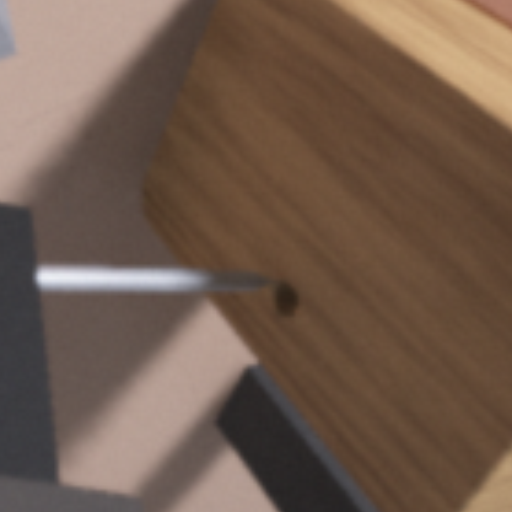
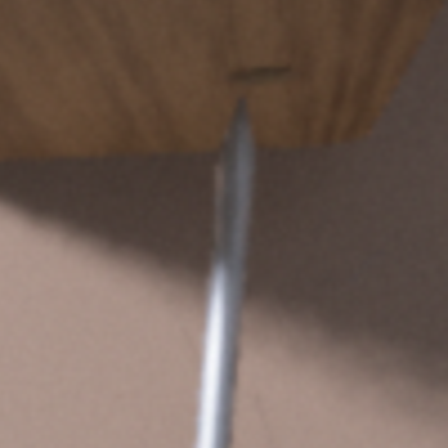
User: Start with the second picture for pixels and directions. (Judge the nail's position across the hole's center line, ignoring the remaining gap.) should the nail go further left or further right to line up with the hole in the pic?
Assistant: further right
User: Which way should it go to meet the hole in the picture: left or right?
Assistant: Right
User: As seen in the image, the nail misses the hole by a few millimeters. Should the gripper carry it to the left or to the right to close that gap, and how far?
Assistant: To the right, 2.2 mm
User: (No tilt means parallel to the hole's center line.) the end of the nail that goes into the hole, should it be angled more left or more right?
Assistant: left
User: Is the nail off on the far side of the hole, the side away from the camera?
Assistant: Yes
